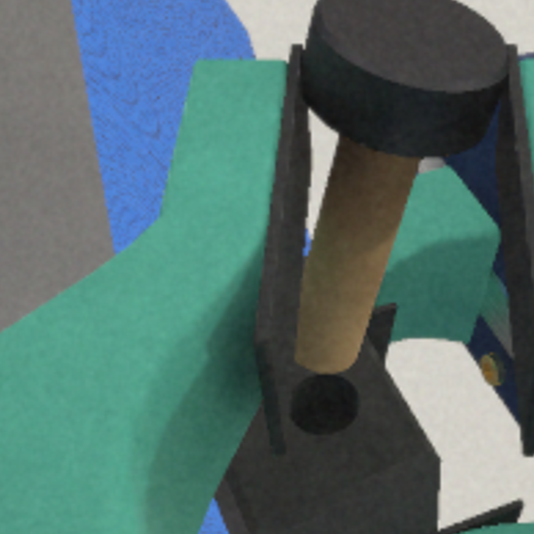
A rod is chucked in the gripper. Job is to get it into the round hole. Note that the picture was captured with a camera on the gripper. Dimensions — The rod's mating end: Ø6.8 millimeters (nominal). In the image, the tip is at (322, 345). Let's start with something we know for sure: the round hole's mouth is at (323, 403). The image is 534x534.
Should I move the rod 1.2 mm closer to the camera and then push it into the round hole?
Not yet. Swing the rod's tail end 15.3° left and 5.9° closer to the camera, pivoting on its tip. Then make that move, and slide it straight in.
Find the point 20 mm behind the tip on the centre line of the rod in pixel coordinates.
(371, 175)
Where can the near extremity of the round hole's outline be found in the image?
(326, 435)
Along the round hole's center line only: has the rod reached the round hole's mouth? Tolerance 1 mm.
No
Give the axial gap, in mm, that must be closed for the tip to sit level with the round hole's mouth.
7.6 mm
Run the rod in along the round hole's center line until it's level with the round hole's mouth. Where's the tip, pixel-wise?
(326, 392)
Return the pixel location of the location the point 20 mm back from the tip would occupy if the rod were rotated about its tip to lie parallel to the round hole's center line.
(307, 191)
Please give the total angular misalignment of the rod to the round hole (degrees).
16.4
